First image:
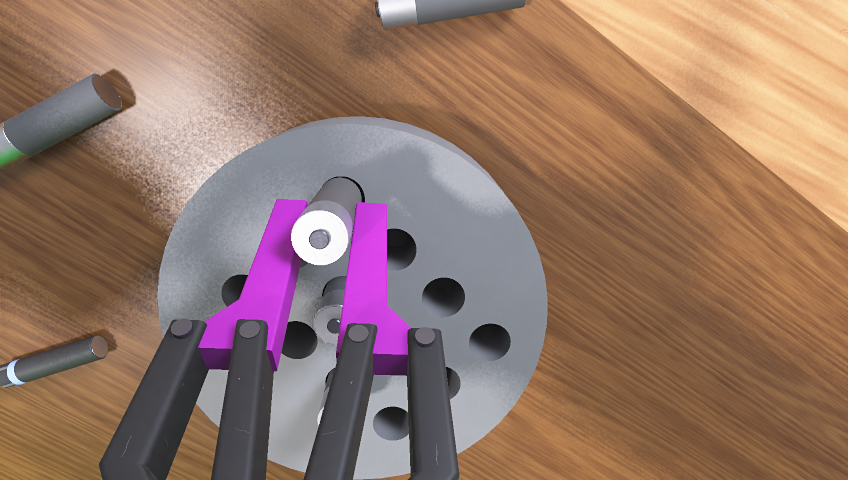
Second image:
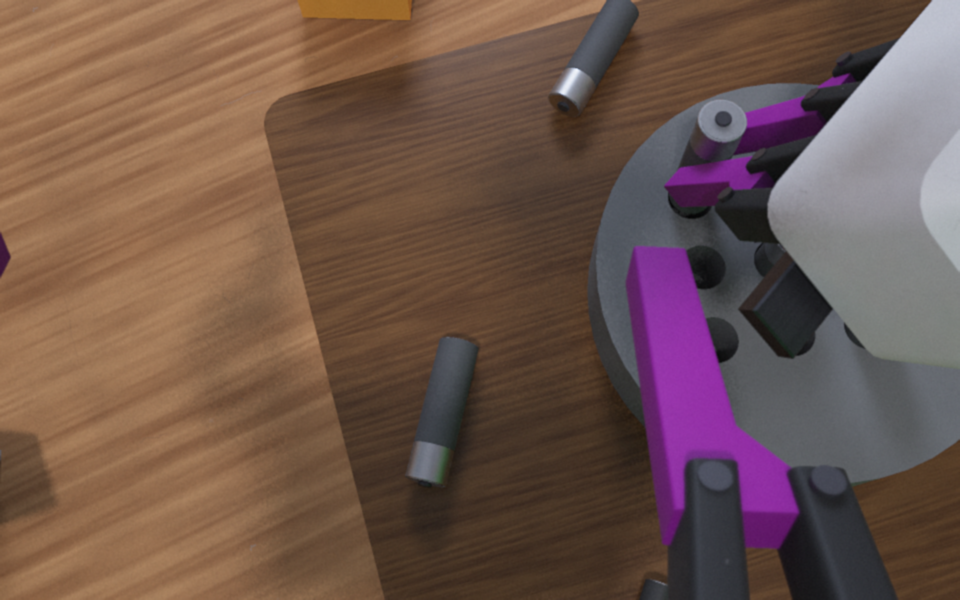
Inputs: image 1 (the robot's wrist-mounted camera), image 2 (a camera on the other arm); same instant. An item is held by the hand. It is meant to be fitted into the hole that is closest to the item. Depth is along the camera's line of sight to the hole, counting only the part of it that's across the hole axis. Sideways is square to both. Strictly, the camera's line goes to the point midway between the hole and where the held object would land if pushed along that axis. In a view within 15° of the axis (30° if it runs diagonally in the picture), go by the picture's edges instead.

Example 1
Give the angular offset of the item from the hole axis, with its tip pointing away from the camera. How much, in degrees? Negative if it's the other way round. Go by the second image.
-2

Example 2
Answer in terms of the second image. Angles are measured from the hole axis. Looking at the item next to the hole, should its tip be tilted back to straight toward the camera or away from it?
Its tip should be tilted back away from the camera.

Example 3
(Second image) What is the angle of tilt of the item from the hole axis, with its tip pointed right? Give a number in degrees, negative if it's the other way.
1

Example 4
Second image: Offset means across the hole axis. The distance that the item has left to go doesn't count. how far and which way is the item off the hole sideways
0.7 mm left

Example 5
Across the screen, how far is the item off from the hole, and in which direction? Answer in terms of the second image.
0.7 mm to the left
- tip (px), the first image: [340, 198]
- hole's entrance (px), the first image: [341, 199]
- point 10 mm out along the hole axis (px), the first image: [338, 206]
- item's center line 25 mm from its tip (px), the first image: [331, 215]
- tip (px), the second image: [689, 195]
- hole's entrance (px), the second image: [690, 198]
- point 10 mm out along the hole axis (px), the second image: [696, 186]
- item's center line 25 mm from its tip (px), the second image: [705, 160]
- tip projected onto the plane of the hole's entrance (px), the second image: [688, 197]
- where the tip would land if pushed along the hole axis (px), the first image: [341, 197]
